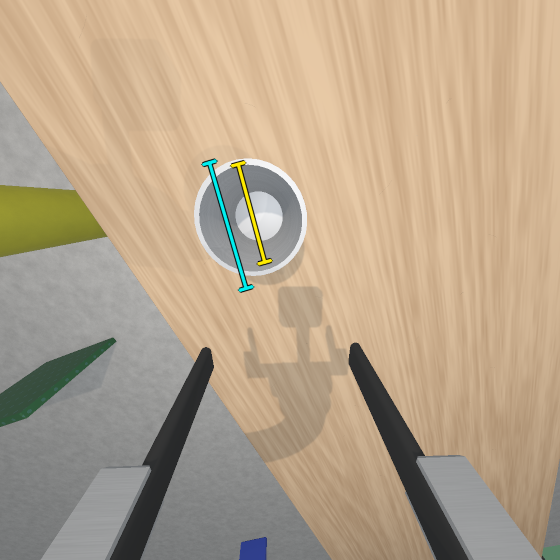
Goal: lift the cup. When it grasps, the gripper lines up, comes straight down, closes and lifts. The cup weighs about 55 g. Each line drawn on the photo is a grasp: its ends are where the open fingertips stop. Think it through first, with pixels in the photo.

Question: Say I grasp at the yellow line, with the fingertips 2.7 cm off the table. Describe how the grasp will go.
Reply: Open fingertips: (238, 164) and (264, 262)
Way in: clear.
The fingers overlap it by 4.6 cm from their tips.
Width at the pads: 7.7 cm
Once gripped, the pads press on it head-on.
Weight: about 55 g
Center of mass: (256, 219), 0.4 cm horizontally from the middle of where it's gripped
The pads can hold that.
Answer: It's held firmly, and lifts cleanly.
